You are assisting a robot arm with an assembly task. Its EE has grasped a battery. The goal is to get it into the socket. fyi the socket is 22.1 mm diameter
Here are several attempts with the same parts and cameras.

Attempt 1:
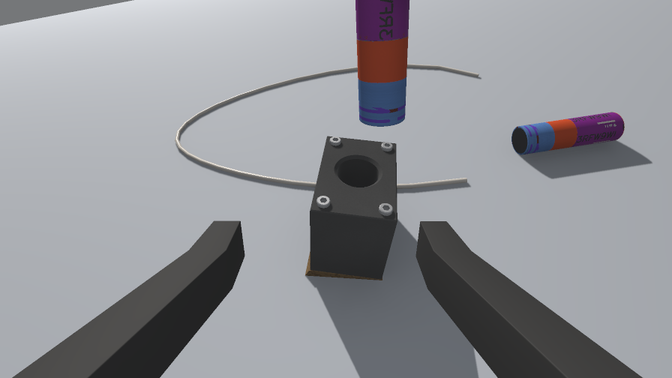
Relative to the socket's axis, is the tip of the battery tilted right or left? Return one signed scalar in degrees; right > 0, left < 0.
9
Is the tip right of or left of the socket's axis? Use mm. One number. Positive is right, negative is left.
7.7

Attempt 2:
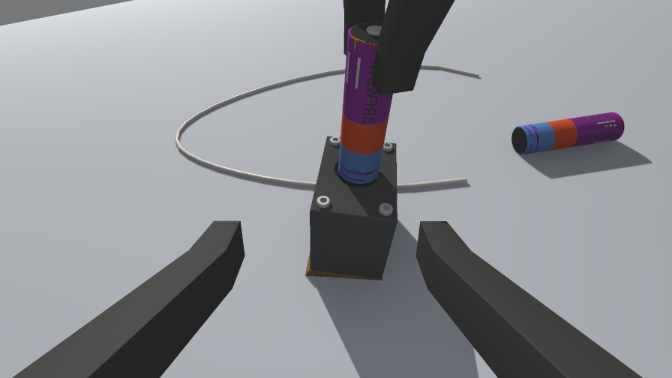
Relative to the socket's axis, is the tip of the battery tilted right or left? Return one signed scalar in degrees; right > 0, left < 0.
0
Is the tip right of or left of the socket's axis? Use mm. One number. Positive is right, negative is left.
0.0

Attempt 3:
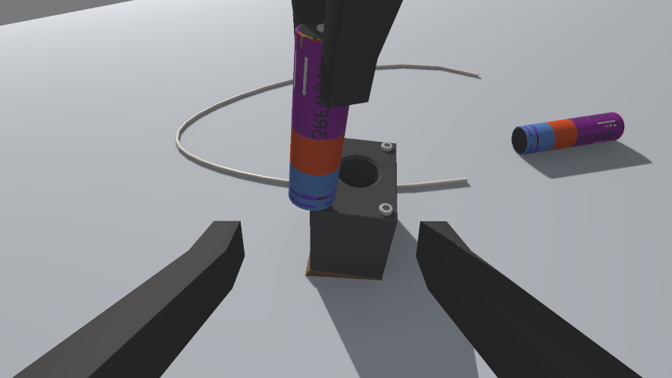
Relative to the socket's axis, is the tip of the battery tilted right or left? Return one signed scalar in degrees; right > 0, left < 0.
-4
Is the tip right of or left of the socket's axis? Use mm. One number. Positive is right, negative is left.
-21.5

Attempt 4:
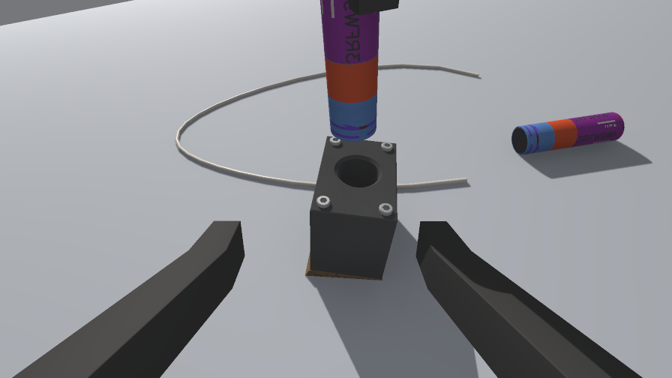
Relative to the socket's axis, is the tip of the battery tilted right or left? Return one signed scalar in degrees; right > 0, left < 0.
6
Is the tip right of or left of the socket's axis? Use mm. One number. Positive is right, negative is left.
-4.7

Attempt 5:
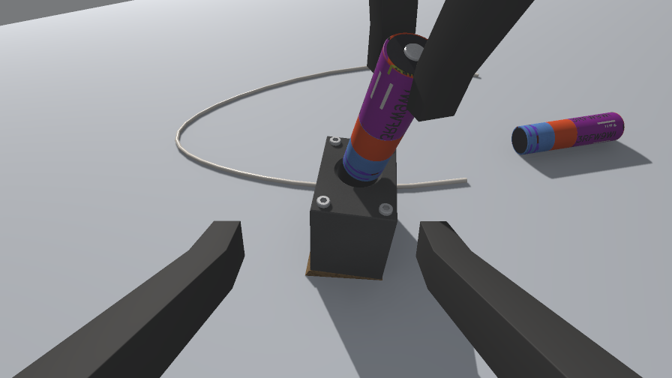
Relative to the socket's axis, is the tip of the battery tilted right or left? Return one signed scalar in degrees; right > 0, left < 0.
-10
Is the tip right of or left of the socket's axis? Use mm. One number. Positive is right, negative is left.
2.0

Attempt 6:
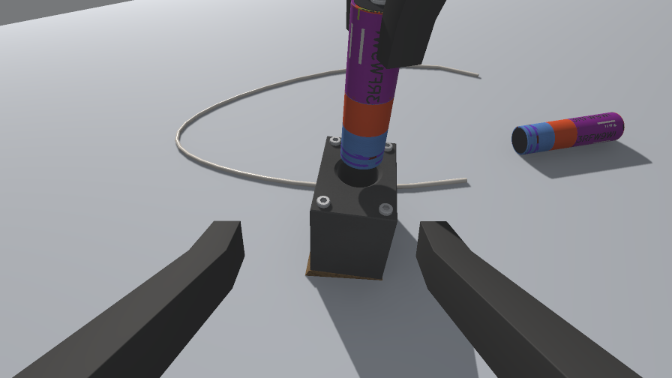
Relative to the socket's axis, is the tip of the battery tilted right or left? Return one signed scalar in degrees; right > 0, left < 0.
0
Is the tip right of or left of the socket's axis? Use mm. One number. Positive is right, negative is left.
0.7
